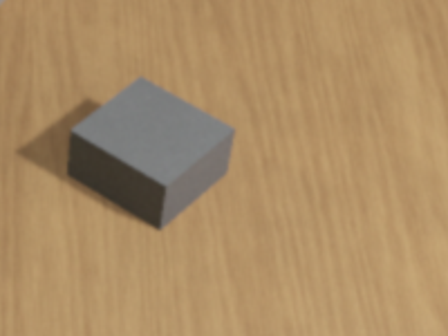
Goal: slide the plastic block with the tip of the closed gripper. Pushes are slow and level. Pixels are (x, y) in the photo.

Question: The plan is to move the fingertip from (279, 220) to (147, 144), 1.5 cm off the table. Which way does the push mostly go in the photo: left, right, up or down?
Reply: left

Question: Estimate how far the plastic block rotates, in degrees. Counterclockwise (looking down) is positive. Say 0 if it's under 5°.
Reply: 0
